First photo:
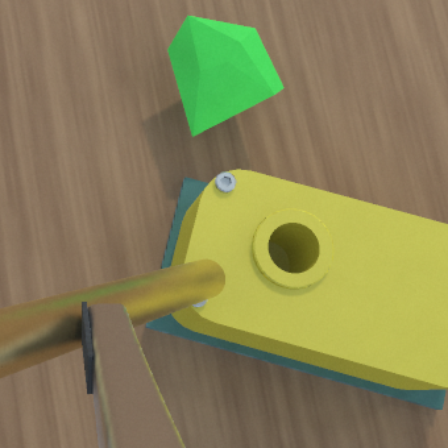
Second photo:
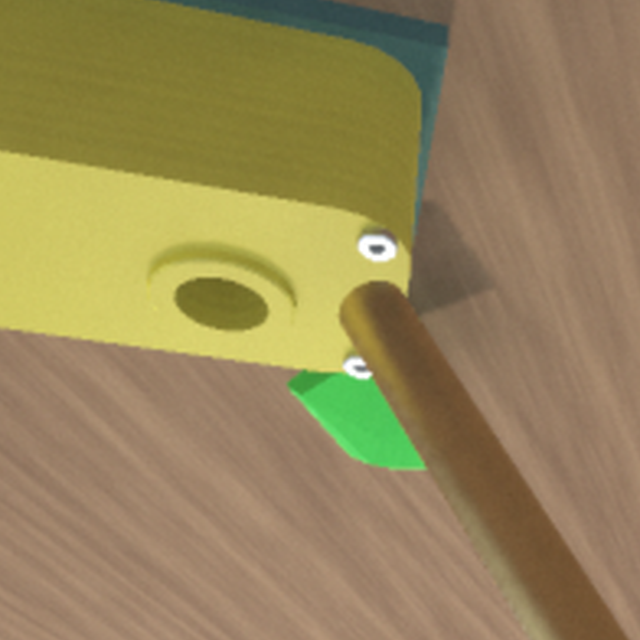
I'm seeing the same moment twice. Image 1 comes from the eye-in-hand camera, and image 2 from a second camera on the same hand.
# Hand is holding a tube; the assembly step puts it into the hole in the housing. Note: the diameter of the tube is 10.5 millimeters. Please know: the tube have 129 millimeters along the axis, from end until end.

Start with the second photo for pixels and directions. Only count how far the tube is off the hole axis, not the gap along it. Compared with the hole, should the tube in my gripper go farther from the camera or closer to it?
It should go farther from the camera.
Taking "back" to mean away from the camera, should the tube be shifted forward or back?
back
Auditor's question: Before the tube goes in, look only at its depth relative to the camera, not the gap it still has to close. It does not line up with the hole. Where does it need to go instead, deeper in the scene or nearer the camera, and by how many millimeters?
Deeper in the scene, 17.0 mm
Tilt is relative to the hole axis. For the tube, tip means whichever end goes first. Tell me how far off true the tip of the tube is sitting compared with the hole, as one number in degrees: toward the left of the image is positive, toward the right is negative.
23°
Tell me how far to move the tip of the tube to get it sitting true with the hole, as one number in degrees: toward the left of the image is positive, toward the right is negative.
-23°
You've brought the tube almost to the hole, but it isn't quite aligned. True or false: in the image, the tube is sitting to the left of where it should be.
False
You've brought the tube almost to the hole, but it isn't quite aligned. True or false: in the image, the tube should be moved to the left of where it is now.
True
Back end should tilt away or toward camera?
away
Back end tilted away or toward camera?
toward
